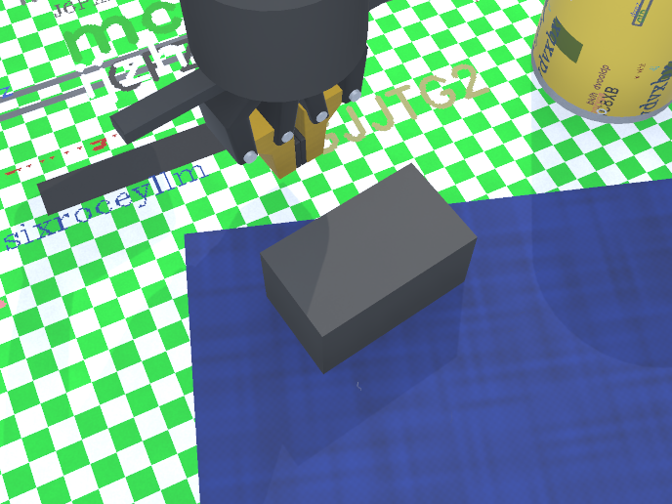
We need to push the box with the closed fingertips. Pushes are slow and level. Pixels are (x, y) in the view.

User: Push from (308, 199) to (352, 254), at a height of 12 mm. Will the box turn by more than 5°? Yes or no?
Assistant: No

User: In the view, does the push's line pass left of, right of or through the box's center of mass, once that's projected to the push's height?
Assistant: Through it

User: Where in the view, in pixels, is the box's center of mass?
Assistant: (367, 268)

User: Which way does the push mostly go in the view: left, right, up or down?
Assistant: down
